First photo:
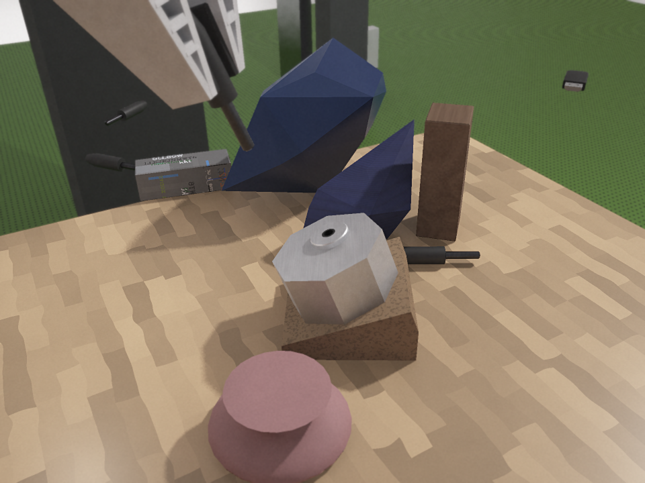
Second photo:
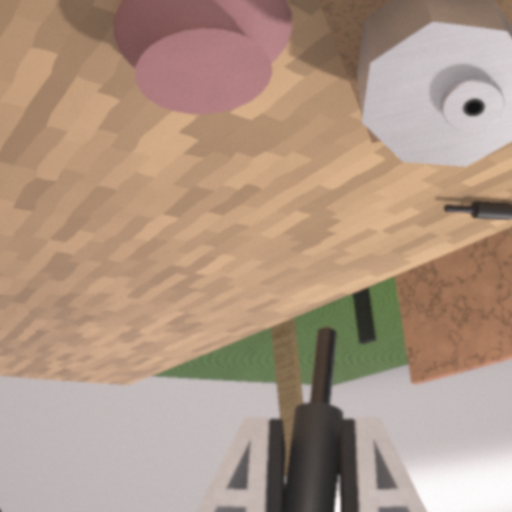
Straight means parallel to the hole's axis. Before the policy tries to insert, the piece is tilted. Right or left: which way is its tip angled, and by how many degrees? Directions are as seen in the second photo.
Right, 6 degrees
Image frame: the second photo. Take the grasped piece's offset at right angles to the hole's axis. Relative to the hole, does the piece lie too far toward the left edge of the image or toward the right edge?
It lies too far toward the left edge.
